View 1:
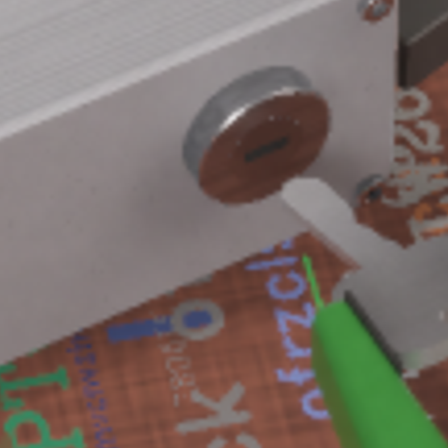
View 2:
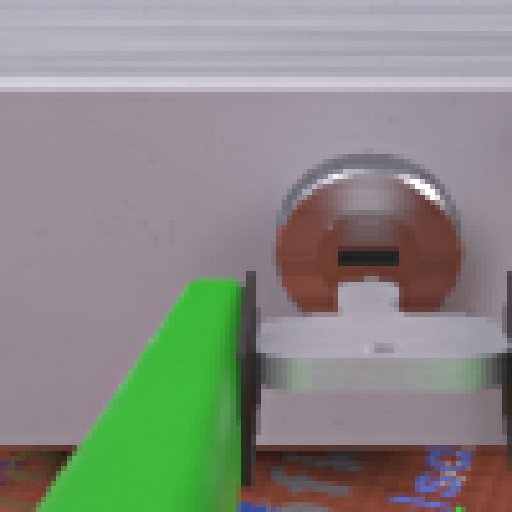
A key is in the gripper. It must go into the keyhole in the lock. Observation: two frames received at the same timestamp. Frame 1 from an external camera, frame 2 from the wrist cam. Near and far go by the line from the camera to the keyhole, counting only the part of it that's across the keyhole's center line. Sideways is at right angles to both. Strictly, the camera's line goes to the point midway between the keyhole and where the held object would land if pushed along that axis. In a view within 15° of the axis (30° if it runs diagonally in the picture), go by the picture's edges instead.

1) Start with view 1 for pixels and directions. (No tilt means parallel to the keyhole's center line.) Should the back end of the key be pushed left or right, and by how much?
Left, 8.7°

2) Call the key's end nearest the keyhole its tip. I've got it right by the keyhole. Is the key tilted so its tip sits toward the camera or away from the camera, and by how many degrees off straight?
Tip away from the camera, 17.6°

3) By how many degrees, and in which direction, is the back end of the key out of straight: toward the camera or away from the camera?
17.6°, toward the camera

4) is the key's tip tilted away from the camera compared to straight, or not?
yes
